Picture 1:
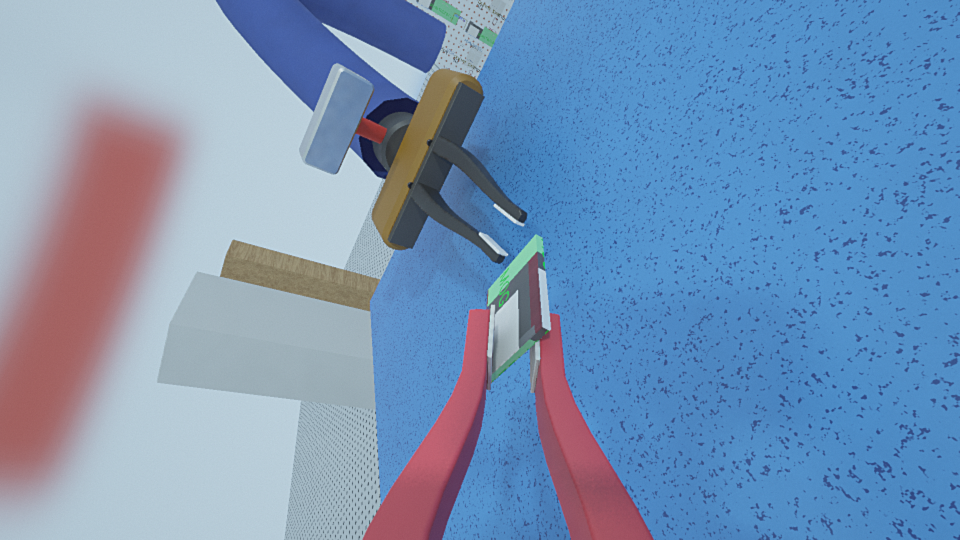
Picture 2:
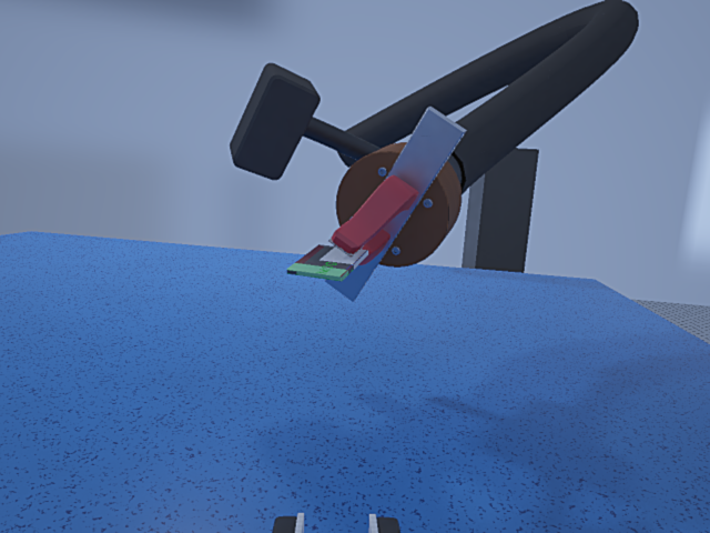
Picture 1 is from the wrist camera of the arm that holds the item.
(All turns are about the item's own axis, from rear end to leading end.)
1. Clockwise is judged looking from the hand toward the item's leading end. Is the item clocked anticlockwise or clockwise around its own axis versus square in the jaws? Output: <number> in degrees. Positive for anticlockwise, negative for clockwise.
-30.6

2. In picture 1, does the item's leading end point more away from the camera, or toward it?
Away

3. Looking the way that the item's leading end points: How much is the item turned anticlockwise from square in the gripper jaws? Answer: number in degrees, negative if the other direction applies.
-30.6

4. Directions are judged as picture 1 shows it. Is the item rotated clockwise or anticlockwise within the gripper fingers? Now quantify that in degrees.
30.6° clockwise
